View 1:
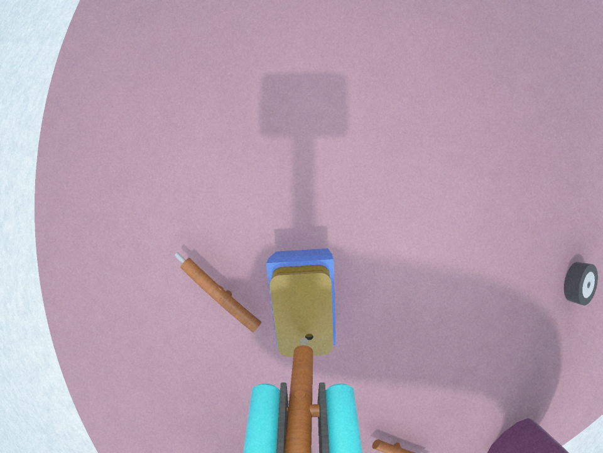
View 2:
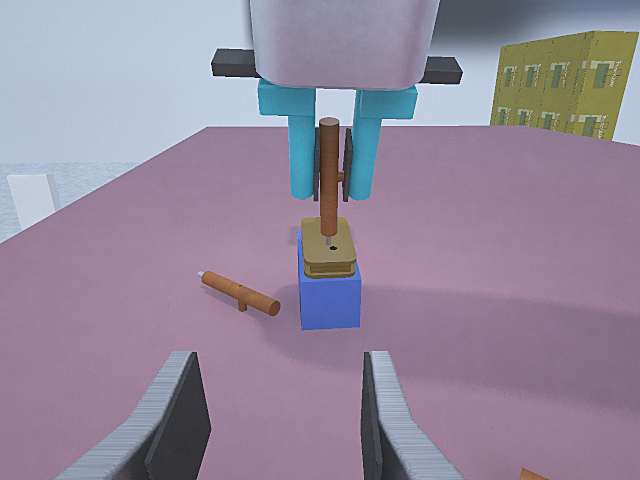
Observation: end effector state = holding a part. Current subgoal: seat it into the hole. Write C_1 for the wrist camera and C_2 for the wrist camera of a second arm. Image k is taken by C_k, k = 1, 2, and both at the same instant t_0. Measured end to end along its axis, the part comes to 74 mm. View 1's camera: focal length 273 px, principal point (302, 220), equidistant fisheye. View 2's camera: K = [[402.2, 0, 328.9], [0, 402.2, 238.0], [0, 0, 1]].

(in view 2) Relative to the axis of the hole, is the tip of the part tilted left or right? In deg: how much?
Right, 1°

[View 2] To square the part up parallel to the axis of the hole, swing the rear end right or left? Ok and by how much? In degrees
Right, 1°

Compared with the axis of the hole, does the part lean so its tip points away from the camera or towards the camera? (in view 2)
Away

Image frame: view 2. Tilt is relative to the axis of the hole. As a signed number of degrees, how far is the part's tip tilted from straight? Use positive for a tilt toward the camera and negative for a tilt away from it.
-6°
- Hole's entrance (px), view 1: (309, 336)
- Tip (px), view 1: (304, 340)
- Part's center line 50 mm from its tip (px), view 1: (299, 421)
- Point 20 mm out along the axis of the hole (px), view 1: (309, 360)
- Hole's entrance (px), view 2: (333, 248)
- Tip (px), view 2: (328, 243)
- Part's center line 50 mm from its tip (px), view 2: (329, 167)
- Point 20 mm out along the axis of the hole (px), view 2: (334, 218)
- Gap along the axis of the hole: 3.2 mm
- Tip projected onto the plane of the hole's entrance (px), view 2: (328, 248)
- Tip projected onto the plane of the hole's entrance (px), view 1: (304, 336)
